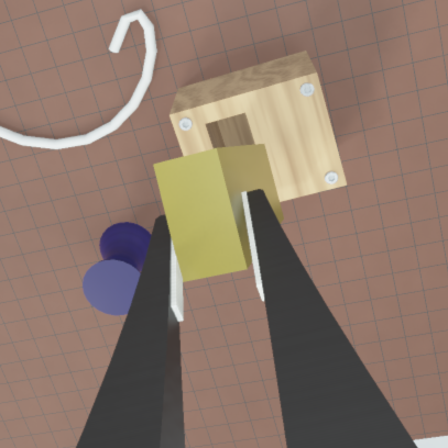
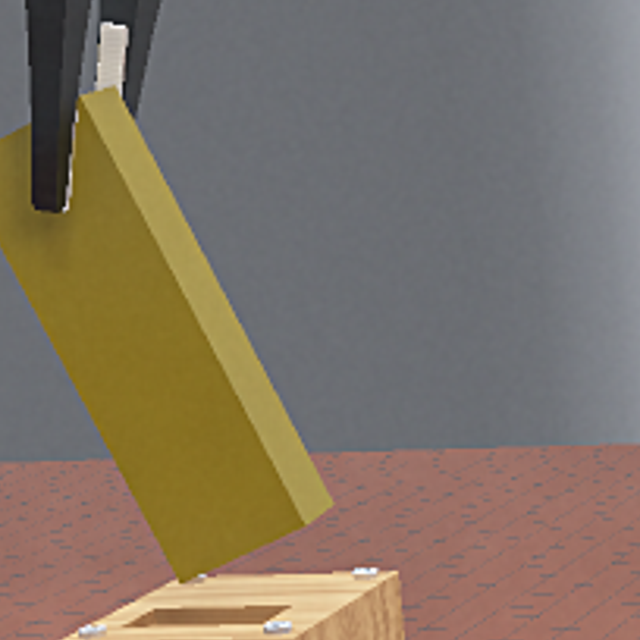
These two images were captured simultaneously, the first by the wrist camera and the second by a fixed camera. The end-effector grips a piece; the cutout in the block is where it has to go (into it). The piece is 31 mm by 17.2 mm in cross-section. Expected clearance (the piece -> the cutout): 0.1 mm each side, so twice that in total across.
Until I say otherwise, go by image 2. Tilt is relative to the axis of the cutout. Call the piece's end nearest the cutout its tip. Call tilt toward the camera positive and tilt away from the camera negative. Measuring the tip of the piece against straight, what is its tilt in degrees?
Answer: +5°
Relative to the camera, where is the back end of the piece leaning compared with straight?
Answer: Away from the camera
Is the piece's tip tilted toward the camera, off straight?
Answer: Yes.
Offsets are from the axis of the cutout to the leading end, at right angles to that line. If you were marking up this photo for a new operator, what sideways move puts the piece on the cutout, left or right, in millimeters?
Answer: Left, 11.7 mm
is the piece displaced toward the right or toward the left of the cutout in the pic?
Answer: toward the right
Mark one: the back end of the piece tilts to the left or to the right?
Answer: left
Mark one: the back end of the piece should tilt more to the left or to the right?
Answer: right
